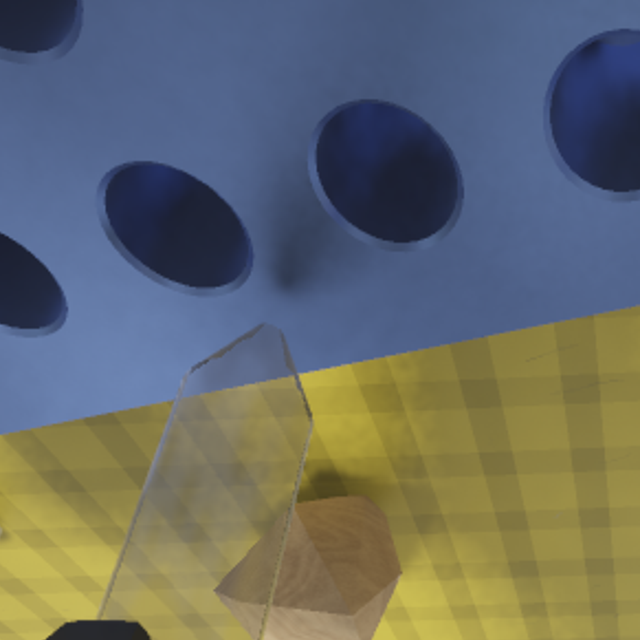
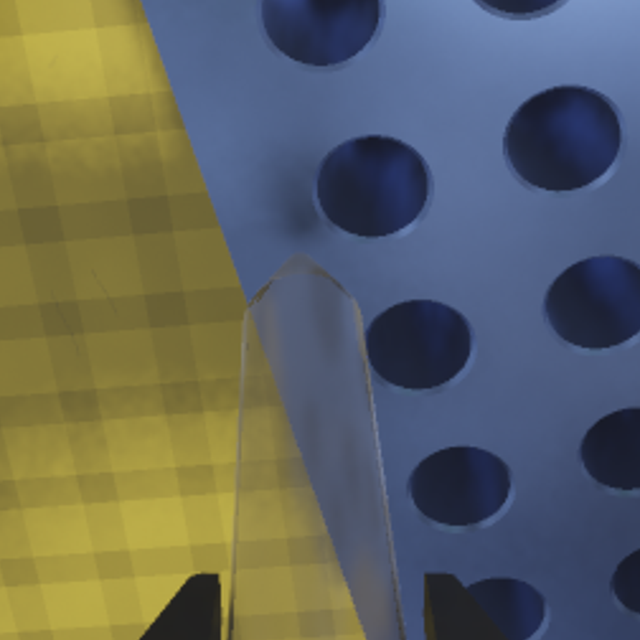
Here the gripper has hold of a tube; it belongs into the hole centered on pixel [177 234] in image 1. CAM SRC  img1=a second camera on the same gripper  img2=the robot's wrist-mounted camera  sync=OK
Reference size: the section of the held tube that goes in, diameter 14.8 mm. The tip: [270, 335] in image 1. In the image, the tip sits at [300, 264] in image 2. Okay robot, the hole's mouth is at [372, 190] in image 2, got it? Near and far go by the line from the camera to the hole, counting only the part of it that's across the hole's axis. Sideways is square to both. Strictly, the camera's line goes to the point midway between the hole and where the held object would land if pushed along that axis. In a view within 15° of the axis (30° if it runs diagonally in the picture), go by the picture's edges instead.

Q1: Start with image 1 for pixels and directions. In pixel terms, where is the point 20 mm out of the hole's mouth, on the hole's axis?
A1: [130, 352]

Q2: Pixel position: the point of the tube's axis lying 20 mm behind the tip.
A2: [236, 450]

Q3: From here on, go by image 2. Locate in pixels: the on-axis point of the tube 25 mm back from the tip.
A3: [305, 391]

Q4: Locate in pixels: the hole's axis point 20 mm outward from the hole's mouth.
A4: [383, 272]

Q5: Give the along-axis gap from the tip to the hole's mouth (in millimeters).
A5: 4.8

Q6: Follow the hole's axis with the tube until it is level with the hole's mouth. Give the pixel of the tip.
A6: [300, 245]

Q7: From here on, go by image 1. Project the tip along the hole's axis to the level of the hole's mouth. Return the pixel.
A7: [277, 310]

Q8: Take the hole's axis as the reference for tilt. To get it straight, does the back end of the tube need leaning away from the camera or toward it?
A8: Away from the camera

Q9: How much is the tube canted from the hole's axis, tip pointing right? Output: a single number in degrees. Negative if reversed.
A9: 1

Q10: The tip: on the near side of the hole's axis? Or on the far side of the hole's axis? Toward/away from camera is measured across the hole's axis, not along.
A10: far side

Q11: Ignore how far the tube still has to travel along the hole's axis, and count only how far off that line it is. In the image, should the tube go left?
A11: Yes

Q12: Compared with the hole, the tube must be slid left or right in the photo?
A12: Left
